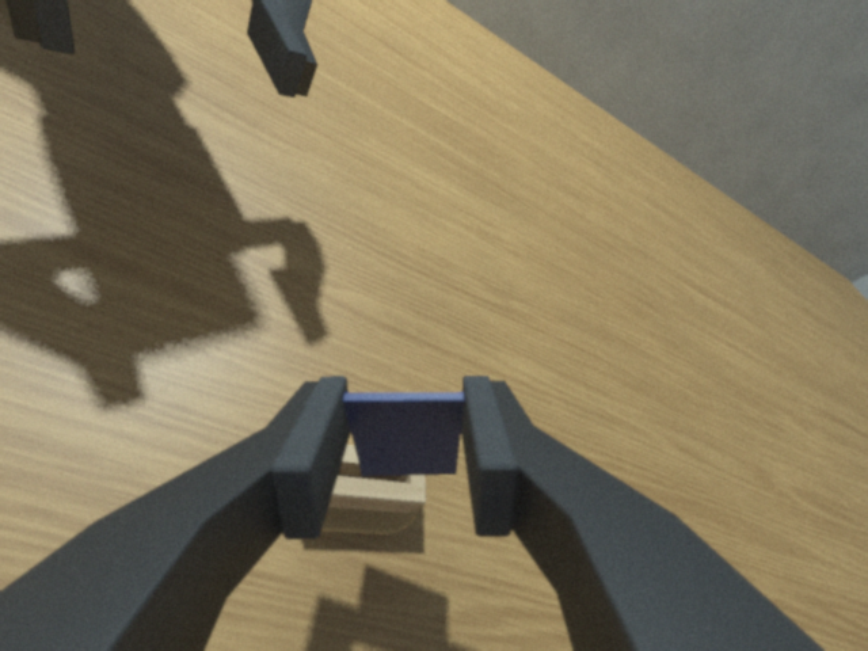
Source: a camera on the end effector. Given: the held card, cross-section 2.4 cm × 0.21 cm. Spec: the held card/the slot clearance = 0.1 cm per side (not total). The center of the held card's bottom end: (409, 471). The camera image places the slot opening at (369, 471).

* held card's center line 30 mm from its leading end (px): (404, 402)
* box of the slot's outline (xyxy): [322, 459, 410, 483]
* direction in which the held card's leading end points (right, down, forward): [-0.01, 0.73, 0.68]

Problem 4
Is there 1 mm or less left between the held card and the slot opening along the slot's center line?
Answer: no
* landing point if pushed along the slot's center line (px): (388, 486)
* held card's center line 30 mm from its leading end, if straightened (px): (468, 429)

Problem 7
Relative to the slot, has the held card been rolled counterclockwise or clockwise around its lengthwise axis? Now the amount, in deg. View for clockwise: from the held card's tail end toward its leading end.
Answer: clockwise, 2.9 degrees

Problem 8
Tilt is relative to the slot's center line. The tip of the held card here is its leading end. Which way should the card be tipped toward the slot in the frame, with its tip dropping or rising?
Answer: rising

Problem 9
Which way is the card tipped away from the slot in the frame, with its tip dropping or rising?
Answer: dropping

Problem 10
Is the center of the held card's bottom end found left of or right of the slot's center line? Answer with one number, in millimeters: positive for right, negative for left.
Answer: 6

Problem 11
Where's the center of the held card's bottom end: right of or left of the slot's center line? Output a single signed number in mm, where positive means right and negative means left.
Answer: 6

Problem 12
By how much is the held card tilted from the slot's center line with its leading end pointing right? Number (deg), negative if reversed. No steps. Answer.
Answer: 25.3

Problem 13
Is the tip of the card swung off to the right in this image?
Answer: Yes.

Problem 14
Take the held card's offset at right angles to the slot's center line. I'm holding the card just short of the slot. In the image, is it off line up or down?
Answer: down
